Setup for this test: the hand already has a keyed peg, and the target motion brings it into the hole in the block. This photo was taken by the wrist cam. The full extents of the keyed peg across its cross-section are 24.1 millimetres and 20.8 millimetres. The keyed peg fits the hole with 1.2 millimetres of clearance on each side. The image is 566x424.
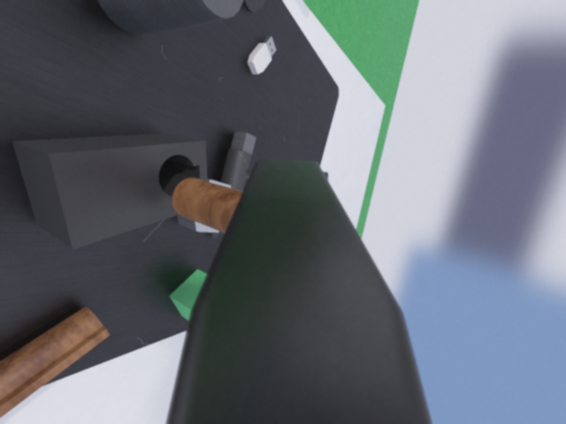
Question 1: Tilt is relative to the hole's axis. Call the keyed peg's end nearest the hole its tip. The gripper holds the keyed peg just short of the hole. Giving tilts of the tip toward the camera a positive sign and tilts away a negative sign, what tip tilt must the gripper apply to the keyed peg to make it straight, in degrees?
+2°

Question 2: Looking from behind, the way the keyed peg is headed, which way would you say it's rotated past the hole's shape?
Counterclockwise.

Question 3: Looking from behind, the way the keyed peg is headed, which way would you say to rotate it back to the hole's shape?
Clockwise.

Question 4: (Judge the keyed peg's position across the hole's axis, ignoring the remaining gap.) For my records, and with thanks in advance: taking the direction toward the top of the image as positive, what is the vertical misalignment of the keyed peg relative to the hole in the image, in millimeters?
-9 mm

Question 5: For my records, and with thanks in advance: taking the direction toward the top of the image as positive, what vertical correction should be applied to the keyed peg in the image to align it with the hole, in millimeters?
+9 mm
